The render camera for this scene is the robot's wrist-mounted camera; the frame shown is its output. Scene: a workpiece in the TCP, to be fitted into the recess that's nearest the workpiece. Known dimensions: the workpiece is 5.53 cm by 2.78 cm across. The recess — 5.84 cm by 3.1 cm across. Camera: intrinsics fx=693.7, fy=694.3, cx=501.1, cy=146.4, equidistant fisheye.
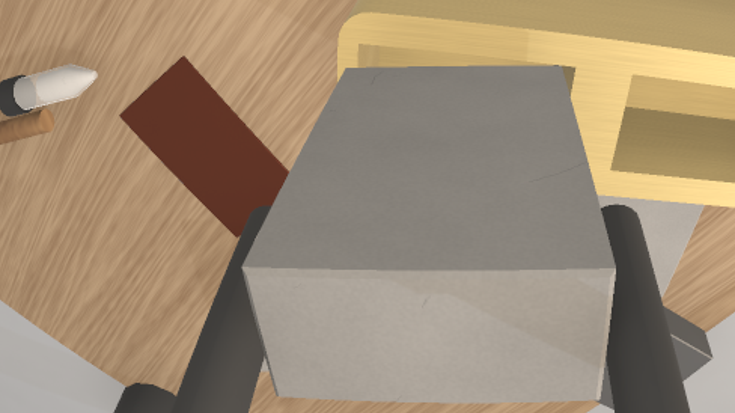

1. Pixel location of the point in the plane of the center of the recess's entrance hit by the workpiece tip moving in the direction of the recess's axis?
(456, 100)
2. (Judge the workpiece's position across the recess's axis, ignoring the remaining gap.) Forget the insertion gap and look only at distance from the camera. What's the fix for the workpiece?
Move it away from the camera.
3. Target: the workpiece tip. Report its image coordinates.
(454, 114)
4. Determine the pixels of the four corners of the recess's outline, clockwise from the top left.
(358, 43), (575, 67), (557, 165), (355, 143)
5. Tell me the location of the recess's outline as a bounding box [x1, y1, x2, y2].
[355, 43, 575, 165]
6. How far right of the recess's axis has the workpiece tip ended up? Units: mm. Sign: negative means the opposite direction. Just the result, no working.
-1.7
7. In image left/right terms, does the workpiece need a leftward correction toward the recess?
No
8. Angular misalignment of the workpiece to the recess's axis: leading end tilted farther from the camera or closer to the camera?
Farther
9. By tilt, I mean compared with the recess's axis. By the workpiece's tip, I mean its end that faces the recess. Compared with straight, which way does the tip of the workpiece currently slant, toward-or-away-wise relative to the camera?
Away from the camera
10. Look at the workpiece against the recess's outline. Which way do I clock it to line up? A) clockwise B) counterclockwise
A
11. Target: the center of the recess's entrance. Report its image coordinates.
(461, 106)
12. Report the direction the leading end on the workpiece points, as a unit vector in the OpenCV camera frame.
[-0.02, -0.44, 0.90]
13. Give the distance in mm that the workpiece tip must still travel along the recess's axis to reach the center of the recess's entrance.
8.4 mm
